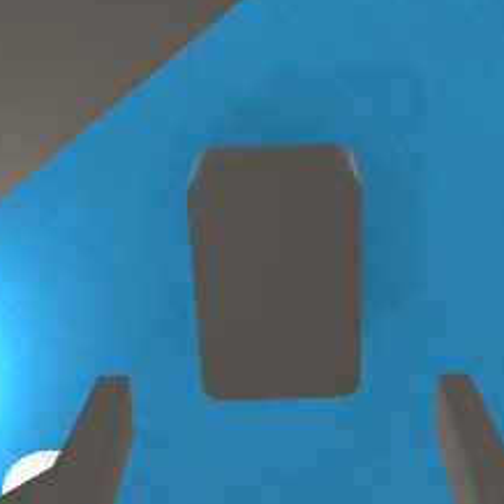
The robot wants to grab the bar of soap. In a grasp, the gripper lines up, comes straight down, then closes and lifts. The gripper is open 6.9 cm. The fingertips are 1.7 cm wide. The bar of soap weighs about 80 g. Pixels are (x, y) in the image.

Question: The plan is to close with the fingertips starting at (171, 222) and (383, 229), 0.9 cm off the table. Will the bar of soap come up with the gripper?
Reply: Yes.
